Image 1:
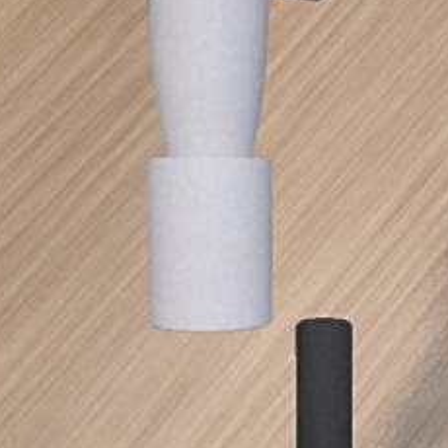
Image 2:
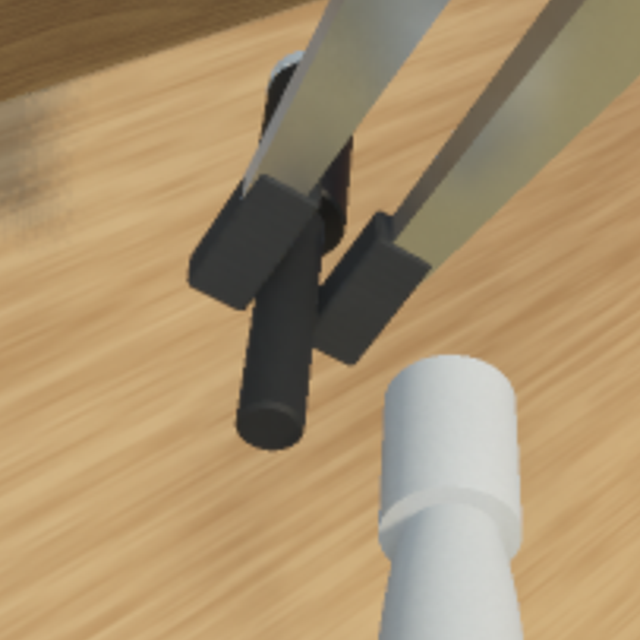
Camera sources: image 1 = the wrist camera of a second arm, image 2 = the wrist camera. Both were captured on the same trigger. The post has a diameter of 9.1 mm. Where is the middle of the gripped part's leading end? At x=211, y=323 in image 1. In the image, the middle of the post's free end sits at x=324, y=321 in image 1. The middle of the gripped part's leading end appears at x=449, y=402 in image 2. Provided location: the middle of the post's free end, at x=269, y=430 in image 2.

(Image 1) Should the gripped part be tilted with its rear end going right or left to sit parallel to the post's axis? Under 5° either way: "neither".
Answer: neither

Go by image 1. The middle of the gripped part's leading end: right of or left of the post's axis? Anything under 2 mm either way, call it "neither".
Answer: left

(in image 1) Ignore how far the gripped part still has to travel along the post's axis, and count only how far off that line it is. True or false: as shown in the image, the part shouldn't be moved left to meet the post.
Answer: True

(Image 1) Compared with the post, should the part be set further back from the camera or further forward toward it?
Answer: Further back
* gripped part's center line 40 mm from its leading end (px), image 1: x=208, y=24
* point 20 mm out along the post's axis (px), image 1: x=324, y=194
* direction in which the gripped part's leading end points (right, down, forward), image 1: [0.00, 1.00, 0.08]
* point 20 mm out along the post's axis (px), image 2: x=254, y=547
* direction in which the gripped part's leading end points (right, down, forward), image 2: [-0.01, -0.68, 0.73]
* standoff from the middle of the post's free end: 2.8 mm
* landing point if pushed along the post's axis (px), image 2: x=449, y=387
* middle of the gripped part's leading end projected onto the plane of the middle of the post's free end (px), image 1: x=212, y=343
